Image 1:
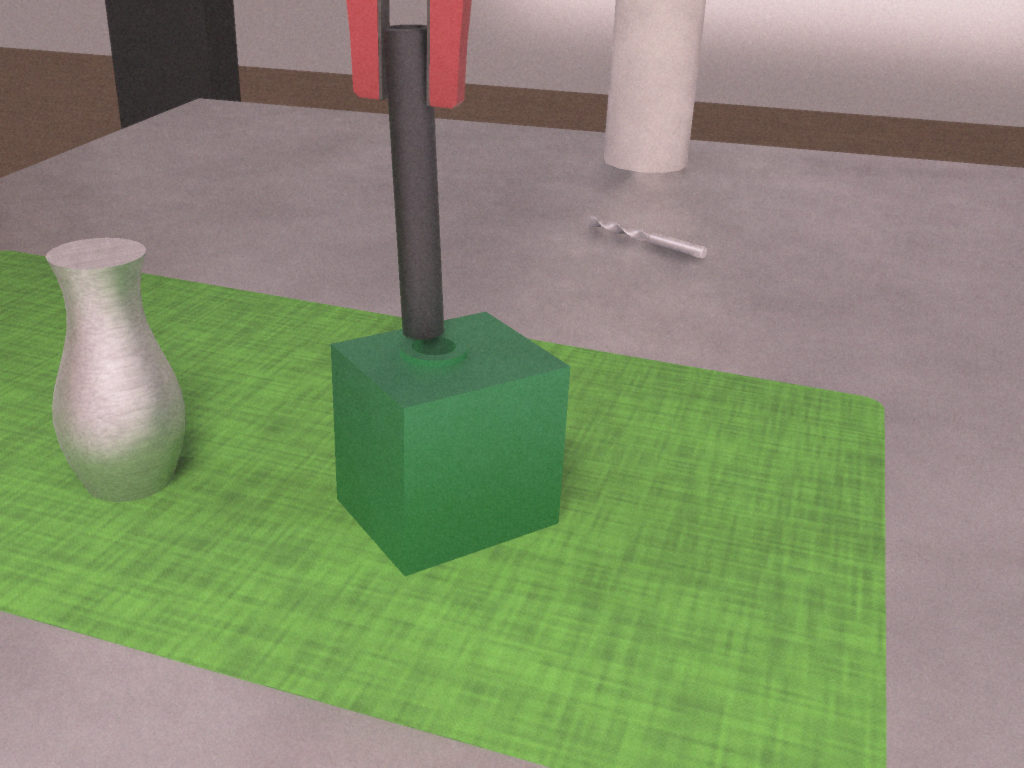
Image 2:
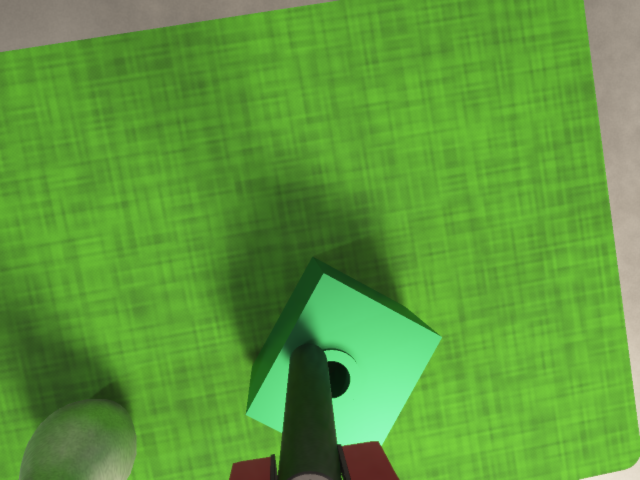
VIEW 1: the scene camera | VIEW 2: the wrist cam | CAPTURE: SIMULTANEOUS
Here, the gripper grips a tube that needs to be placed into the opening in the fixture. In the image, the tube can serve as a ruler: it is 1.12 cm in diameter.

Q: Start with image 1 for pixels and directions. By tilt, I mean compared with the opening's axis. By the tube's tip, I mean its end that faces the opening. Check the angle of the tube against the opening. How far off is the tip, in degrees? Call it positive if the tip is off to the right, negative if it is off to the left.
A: +3°
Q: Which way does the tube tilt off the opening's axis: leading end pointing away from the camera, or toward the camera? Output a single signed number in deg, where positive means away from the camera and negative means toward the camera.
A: -1
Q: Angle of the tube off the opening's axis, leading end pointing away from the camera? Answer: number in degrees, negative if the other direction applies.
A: -1
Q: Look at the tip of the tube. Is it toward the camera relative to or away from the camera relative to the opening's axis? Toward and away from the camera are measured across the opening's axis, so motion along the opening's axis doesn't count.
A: away
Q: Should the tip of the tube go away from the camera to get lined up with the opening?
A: no
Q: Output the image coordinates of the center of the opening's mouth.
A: (434, 345)
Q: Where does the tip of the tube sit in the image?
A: (423, 331)
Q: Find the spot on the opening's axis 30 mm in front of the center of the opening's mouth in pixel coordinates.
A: (435, 235)
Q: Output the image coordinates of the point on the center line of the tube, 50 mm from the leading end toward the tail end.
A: (413, 143)
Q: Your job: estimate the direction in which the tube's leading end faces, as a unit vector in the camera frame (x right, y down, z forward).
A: [0.01, 0.90, 0.43]
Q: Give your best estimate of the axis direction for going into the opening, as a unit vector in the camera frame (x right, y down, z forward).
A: [-0.04, 0.89, 0.45]
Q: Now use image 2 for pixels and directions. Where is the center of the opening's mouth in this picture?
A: (331, 379)
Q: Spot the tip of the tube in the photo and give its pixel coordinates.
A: (308, 362)
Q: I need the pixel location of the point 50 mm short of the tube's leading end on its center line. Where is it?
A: (309, 433)
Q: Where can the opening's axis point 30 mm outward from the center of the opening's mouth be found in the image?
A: (343, 418)
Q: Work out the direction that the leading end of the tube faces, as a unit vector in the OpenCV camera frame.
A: [-0.02, -0.08, 1.00]
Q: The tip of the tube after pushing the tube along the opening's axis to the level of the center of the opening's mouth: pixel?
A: (308, 361)
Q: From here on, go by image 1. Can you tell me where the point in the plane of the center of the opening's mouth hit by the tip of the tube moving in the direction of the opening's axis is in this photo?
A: (423, 332)
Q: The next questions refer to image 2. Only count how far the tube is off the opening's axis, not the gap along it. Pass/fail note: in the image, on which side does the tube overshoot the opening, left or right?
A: Left
